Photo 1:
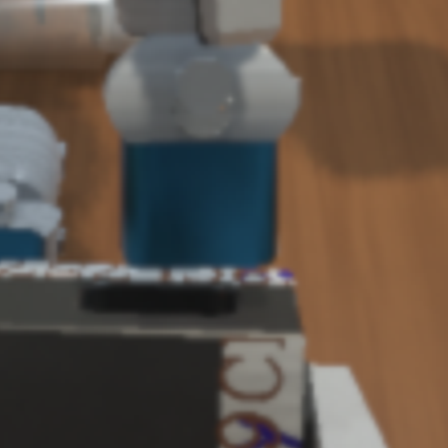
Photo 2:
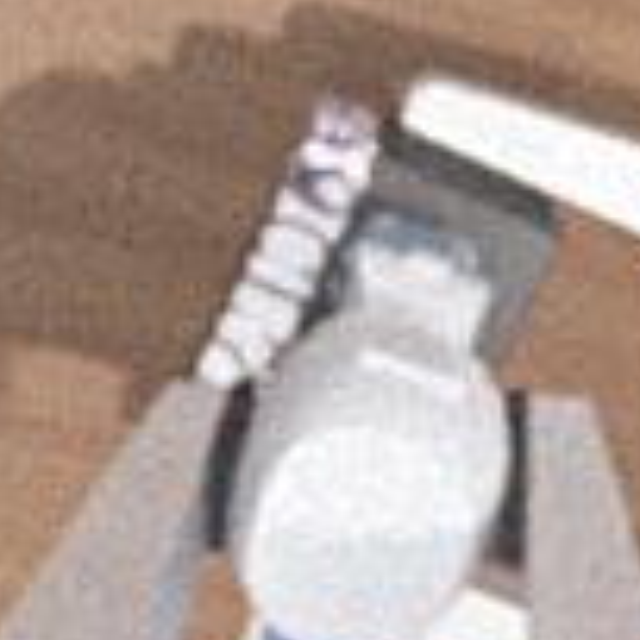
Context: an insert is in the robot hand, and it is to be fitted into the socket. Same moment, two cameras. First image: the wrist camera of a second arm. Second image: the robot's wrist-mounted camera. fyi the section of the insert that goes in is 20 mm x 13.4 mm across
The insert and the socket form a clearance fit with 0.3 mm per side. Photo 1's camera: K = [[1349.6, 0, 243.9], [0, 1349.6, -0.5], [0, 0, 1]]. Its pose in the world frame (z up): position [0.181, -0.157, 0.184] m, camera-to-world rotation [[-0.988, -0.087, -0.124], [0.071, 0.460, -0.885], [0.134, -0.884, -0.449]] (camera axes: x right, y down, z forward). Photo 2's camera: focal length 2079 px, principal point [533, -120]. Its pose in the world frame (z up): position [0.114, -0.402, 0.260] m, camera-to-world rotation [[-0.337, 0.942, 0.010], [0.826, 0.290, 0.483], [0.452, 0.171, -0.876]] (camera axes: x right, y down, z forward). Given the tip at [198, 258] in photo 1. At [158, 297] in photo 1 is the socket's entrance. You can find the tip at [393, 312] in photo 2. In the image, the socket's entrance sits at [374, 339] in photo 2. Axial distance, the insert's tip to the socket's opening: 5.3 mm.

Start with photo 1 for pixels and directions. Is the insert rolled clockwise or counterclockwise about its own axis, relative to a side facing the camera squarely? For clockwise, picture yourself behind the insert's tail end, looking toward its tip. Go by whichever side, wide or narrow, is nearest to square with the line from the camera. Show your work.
Across its tip, its midline runs from [125, 260] to [270, 256]
Square to the camera, that would run from [125, 258] to [271, 258]
So it's rolled about 5° counterclockwise
So: counterclockwise
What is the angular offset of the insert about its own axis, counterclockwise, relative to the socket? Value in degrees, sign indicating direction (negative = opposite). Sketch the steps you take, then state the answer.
Across its tip, its midline runs from [125, 260] to [270, 256]
Matched to the socket, that would run from [125, 258] to [271, 258]
So it's rolled about 6° counterclockwise
So: 6
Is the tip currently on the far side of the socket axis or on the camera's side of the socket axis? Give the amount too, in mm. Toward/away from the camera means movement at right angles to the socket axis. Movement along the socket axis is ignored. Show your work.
Photo 1: tip at [198, 258], socket at [158, 297]
Photo 2: tip at [393, 312], socket at [374, 339]
Let g be the gap along the axis, d the offset away from photo 1's camera, and s the offset to the right in photo 1
s ≈ 5.0 mm
In photo 1 it looks 5.1 mm out along the axis: 0.96 g + 0.28 d = 5.1
In photo 2 it looks 1.9 mm across the axis (right is positive): -0.92 d + 0.39 s = 1.9
Solving: g = 5.3 mm, d = 0.1 mm
So: 0.1 mm to the far side
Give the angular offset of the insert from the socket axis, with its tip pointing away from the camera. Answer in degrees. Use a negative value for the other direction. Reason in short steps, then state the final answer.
If it were straight, the insert would be seen about 75° from end-on
It's seen about 77° from end-on
Its tail end leans 77 - 75 = 2° away from the camera, so its tip points towards the camera
So: -2
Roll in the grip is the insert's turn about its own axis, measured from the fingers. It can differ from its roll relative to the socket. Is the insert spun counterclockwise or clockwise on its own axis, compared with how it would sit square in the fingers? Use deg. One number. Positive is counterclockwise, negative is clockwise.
-17
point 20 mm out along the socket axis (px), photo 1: [164, 146]
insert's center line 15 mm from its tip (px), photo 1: [198, 143]
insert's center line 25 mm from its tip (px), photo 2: [380, 399]
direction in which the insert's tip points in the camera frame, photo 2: [-0.02, -0.11, 0.99]
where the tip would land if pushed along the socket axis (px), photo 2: [393, 296]
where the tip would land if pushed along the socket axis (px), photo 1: [197, 298]
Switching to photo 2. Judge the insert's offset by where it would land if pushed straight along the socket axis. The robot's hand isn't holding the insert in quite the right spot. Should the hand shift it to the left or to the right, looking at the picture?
It should shift it to the left.
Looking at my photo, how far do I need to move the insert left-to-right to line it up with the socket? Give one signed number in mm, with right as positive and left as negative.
-2.0 mm
